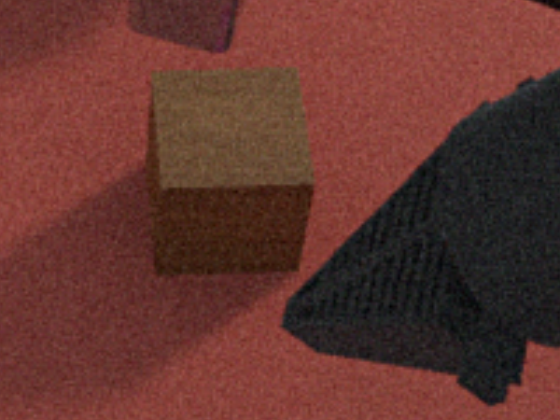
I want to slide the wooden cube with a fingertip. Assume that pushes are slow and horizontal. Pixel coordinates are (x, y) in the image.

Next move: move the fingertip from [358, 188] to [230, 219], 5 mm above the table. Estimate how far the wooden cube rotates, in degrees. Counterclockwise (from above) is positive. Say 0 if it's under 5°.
-21
